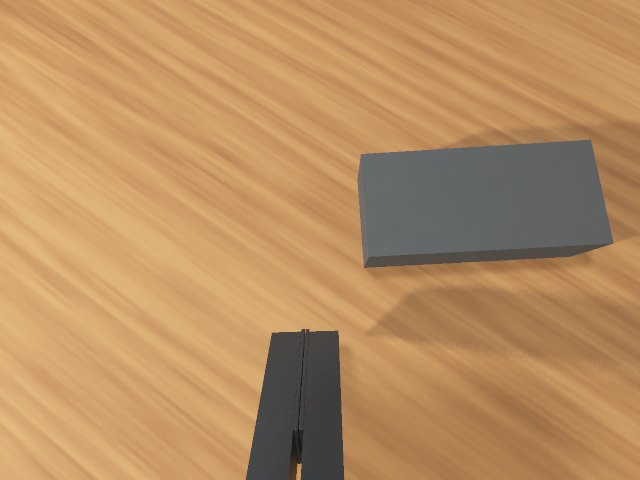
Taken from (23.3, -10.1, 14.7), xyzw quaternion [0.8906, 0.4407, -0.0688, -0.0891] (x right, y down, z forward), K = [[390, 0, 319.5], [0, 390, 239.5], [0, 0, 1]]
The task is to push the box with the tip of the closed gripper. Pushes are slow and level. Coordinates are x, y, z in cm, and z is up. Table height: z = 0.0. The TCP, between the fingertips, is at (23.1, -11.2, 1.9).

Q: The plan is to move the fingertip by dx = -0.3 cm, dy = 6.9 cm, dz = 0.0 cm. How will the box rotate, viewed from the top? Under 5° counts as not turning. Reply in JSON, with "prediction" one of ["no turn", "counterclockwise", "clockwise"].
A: {"prediction": "clockwise"}

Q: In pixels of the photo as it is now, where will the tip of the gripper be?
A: (464, 210)

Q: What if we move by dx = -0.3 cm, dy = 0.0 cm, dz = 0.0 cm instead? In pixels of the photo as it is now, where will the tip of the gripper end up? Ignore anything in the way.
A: (300, 336)

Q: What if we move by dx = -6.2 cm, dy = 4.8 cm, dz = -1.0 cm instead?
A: (312, 133)

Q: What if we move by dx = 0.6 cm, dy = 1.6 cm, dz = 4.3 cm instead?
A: (370, 330)

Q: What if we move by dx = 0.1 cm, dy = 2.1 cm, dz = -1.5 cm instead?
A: (359, 309)
